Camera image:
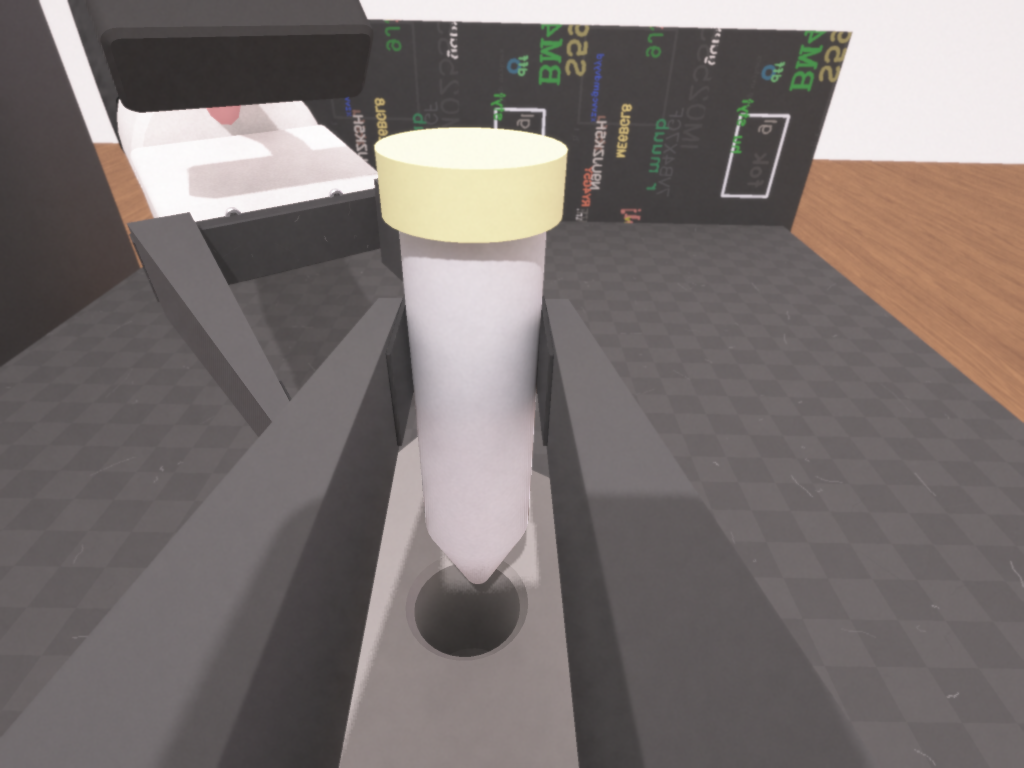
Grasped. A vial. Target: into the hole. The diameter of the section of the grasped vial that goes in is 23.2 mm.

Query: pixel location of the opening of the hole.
[467, 601]
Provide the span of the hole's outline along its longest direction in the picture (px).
107 px
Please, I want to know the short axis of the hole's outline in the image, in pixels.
93 px
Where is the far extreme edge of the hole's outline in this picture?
[466, 557]
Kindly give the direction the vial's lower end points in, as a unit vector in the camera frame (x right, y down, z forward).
[-0.03, 0.82, 0.56]
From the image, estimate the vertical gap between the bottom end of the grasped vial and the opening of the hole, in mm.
8.0 mm
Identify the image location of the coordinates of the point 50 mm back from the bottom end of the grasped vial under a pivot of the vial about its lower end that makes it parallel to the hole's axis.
[474, 413]
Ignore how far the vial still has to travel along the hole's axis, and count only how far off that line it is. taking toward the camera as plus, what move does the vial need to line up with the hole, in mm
+2.0 mm
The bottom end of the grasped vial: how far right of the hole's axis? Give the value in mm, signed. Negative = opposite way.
2.9
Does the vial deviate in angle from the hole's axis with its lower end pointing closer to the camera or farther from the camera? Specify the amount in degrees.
0 degrees
